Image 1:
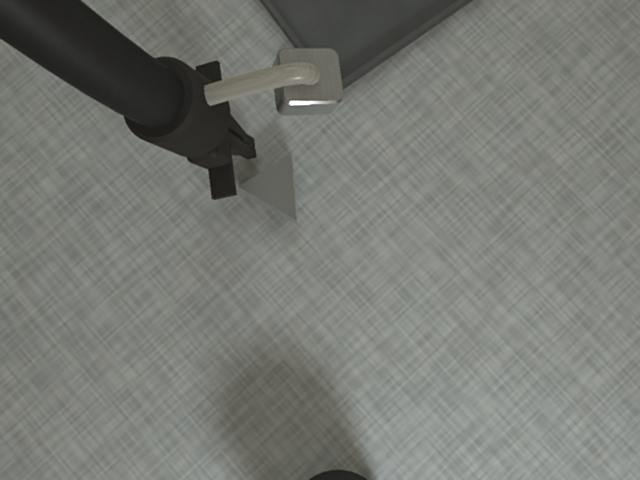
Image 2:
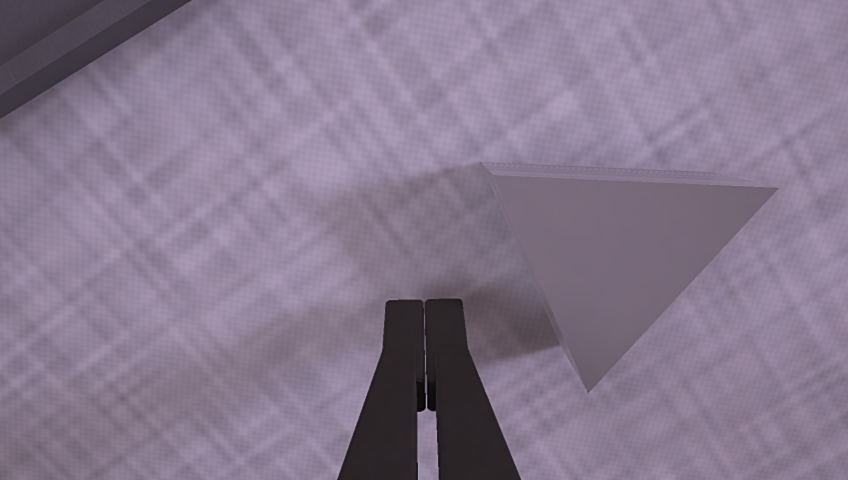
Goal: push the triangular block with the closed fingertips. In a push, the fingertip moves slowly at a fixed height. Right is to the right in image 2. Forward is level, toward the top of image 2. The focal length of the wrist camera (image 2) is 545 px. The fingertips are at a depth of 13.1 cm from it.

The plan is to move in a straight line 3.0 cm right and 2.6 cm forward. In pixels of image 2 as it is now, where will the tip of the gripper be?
[557, 205]

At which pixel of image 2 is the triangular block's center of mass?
[600, 242]

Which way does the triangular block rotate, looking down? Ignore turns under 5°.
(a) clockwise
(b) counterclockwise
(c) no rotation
a
